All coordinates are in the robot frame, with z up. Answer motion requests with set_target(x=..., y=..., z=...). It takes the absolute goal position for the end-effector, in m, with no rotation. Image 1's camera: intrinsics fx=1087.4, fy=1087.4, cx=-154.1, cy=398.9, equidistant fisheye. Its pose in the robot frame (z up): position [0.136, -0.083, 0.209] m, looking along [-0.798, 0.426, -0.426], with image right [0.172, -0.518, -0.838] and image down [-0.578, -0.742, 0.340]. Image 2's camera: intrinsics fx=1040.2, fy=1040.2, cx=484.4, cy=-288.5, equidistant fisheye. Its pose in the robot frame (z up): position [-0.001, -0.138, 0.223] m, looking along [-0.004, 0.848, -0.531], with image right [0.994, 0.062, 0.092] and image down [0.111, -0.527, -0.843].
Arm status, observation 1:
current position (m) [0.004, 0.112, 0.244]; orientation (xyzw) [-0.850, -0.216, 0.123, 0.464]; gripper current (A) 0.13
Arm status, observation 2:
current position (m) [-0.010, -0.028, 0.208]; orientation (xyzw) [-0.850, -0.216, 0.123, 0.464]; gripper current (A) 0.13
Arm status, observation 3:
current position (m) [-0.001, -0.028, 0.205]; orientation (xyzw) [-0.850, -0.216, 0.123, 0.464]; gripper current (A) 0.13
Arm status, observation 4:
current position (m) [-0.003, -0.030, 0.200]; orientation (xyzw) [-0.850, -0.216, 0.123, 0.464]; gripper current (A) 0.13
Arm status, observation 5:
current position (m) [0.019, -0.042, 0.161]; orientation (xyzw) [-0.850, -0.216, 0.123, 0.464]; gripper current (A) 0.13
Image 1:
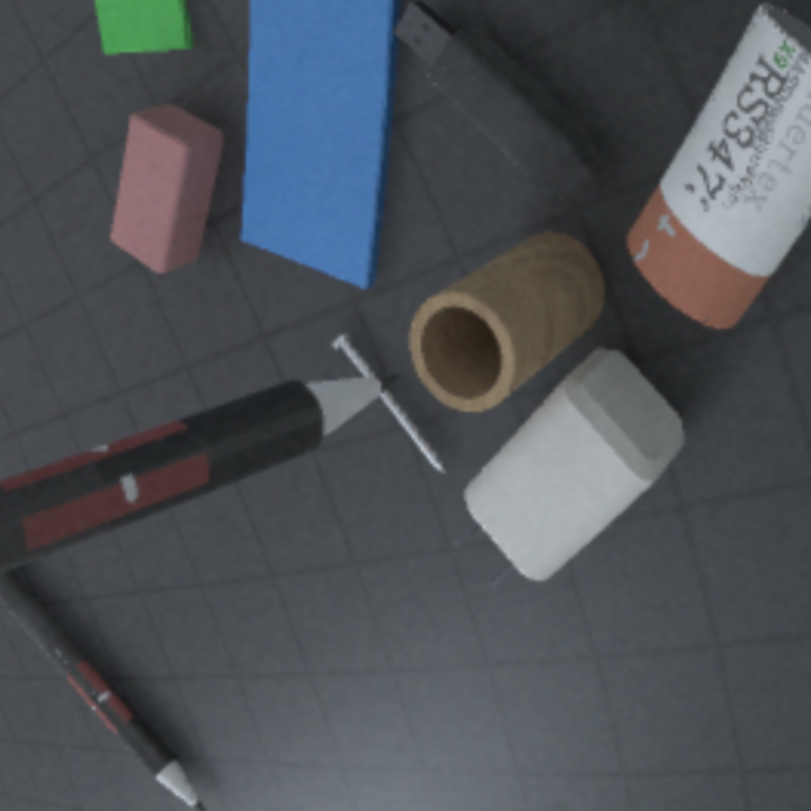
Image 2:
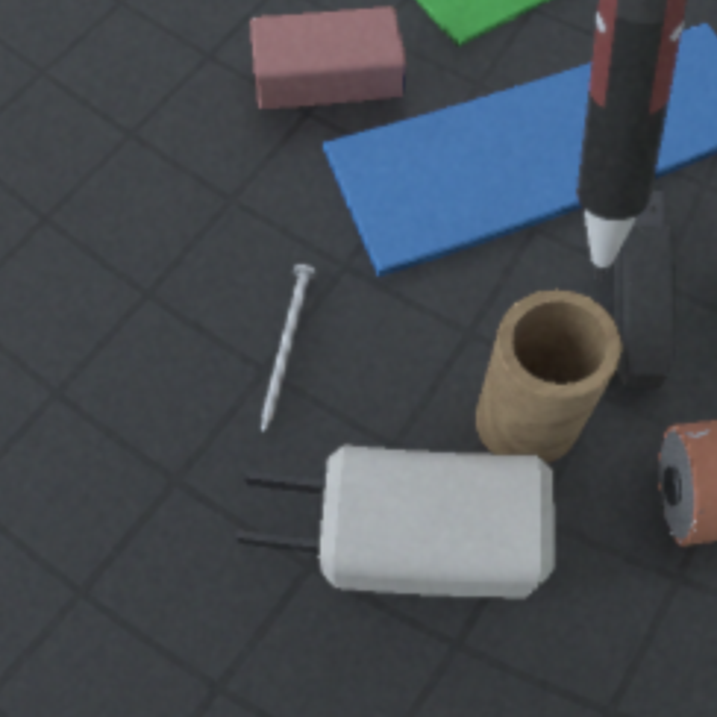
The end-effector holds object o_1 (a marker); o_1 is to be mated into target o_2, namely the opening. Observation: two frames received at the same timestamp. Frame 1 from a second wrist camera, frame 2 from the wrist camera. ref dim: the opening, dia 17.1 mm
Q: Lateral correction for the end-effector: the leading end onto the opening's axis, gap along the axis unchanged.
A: set_target(x=0.016, y=-0.044, z=0.161)
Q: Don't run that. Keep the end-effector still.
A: set_target(x=0.019, y=-0.042, z=0.161)
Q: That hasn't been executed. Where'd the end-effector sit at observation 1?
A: [0.004, 0.112, 0.244]
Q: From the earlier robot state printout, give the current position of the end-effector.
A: [0.019, -0.042, 0.161]
